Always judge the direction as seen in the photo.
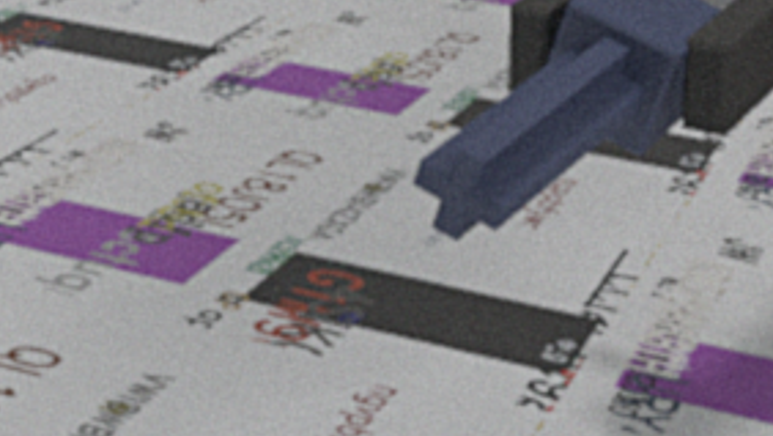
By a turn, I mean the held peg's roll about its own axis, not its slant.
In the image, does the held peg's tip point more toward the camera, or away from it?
toward
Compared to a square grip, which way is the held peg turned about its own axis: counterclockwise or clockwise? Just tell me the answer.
clockwise
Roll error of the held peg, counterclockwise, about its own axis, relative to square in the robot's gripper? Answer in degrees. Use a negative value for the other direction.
-17
